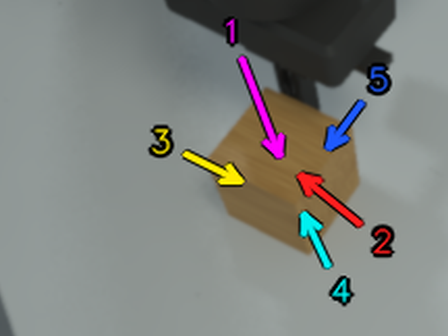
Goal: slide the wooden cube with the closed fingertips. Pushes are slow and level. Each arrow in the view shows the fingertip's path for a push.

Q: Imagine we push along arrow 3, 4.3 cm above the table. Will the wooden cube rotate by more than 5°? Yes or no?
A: Yes
